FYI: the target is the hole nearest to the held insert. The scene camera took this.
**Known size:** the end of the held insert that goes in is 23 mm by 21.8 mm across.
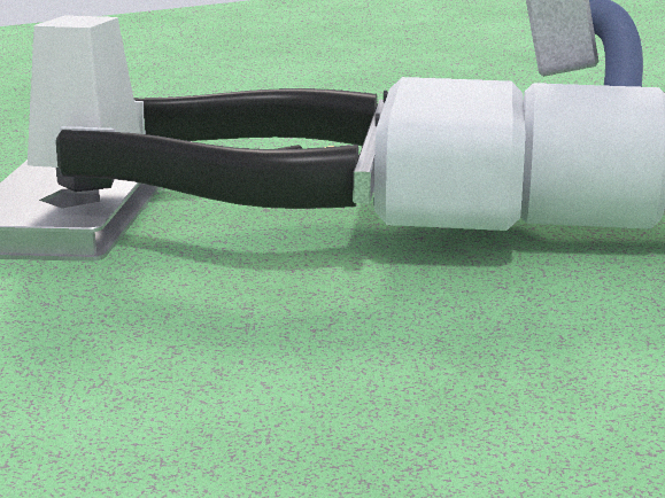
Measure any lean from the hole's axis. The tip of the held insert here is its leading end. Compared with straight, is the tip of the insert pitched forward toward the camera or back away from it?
The tip is pitched forward toward the camera.
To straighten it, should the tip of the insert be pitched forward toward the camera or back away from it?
The tip should be pitched back away from the camera.
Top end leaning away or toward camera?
away
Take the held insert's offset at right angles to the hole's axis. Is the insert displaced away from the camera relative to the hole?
No
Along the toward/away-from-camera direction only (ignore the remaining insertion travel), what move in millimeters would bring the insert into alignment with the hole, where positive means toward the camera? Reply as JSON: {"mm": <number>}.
{"mm": -2}
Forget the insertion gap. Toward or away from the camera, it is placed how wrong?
Too much toward the camera
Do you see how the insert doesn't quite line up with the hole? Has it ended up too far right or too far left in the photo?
It's ended up too far right.
